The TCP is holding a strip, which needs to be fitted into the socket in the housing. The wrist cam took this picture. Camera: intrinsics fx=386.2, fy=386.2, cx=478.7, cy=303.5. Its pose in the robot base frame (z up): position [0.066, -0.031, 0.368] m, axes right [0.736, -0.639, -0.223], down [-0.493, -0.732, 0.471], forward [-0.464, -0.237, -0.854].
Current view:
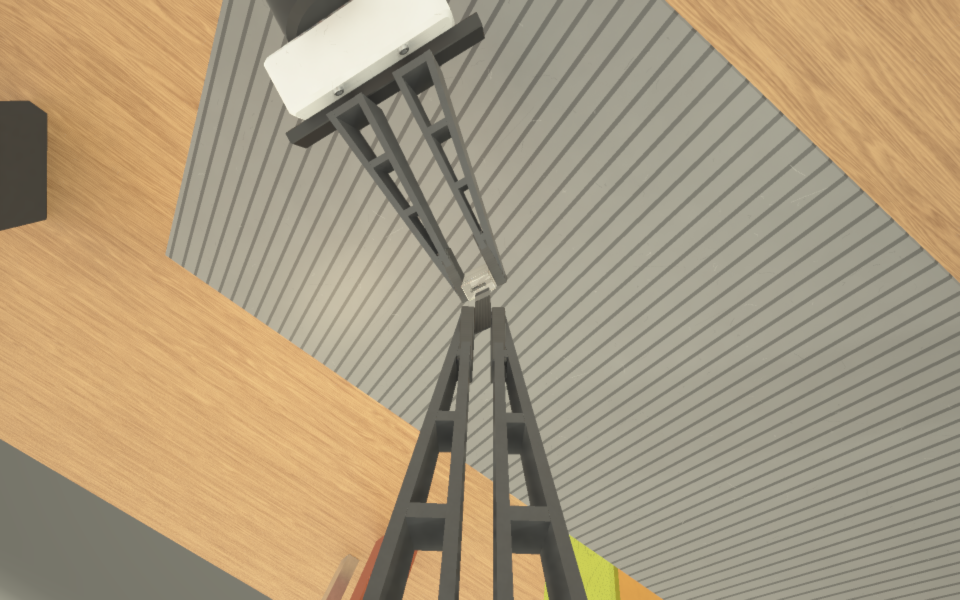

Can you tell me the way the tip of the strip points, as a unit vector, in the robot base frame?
[-0.23, 0.06, -0.97]

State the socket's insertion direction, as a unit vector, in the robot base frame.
[-0.24, 0.00, -0.97]

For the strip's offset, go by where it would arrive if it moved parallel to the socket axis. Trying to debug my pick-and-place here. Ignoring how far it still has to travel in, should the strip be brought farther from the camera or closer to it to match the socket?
Closer

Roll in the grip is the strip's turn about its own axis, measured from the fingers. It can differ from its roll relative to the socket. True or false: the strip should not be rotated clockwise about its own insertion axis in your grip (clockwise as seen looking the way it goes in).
False

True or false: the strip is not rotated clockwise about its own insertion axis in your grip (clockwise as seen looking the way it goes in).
True

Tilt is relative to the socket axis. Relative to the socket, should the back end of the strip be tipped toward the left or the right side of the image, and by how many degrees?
Toward the left side, 2 degrees

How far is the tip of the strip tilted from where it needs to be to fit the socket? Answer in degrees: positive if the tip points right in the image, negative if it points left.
-2°

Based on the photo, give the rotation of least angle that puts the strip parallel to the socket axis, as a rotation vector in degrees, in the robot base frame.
[-4, 1, 1]

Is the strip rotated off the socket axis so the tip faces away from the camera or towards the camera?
Towards

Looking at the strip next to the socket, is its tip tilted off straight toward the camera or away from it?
Its tip is tilted off toward the camera.

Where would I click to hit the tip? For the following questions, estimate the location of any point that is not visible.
(482, 291)

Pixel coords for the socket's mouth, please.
(478, 287)

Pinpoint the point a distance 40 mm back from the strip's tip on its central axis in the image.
(482, 329)

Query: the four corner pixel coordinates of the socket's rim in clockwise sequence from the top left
(470, 289), (484, 282), (486, 285), (471, 292)

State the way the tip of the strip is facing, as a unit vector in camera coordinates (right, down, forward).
[0.01, -0.39, 0.92]

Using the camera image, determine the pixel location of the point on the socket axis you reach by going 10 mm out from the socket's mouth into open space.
(477, 294)

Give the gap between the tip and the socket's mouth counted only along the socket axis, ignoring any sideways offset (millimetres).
0.2 mm

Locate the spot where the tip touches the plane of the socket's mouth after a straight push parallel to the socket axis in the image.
(482, 291)

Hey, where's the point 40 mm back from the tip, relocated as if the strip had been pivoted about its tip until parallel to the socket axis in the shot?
(479, 324)

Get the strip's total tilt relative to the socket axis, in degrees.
4 degrees
